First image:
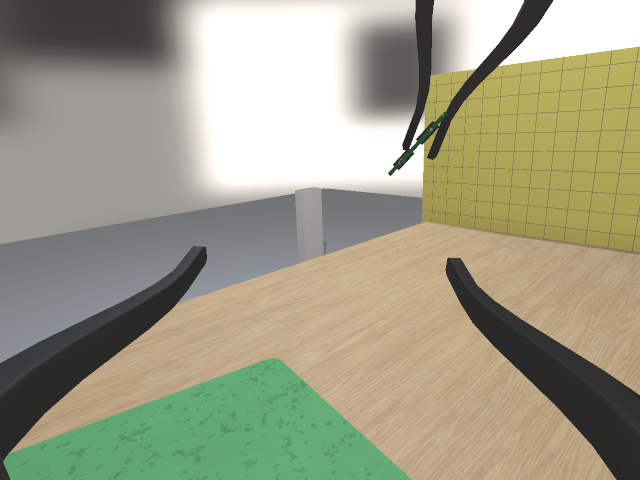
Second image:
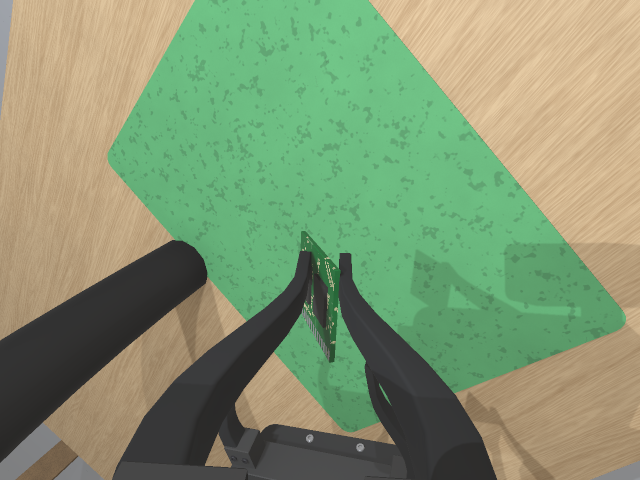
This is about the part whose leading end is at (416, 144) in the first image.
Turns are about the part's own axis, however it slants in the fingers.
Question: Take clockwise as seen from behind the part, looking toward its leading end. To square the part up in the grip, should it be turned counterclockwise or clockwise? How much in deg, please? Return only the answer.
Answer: 22.6 degrees clockwise

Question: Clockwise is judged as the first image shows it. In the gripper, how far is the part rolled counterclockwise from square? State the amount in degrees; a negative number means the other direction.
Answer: -22.6
